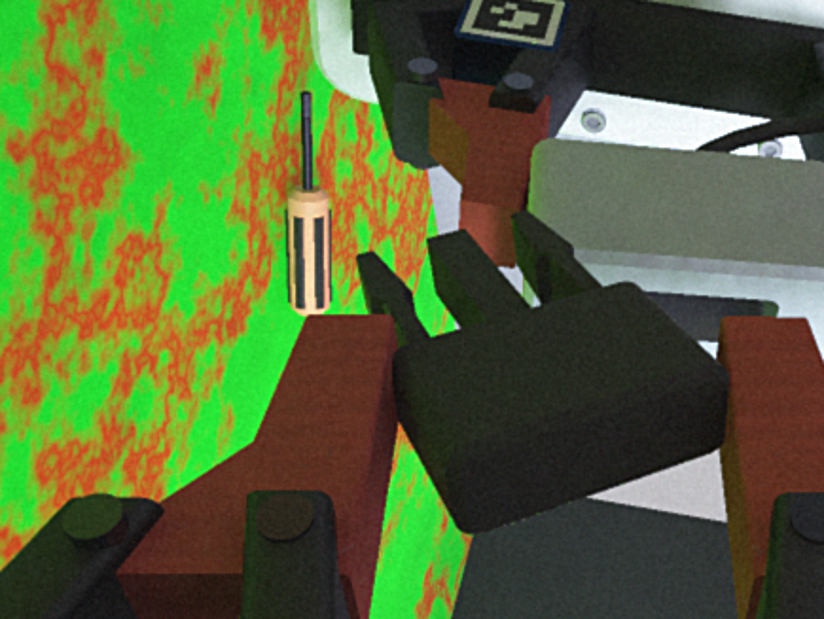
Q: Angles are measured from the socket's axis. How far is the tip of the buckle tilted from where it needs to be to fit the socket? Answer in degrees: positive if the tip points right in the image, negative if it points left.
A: -24°
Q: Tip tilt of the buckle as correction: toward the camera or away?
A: As correction, the tip should be tilted 14° toward the camera.
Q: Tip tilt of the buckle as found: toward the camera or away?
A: As found, the tip is tilted 14° away from the camera.
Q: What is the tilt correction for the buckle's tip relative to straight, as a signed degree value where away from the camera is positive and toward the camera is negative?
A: -14°
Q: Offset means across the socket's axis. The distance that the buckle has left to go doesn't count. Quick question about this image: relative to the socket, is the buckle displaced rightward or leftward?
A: It's displaced leftward.
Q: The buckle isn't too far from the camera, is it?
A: No, it isn't.
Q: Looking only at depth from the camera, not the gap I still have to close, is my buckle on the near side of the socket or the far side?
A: It's on the near side.
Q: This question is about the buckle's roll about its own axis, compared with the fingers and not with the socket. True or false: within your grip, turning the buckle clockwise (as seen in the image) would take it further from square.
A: False
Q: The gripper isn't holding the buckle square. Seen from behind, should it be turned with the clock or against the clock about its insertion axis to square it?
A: It should be turned with the clock.
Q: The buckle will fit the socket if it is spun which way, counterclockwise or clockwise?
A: clockwise
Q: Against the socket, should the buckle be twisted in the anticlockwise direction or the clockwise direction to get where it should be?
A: clockwise
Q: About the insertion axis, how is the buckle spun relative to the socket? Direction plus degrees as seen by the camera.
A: CCW 8°
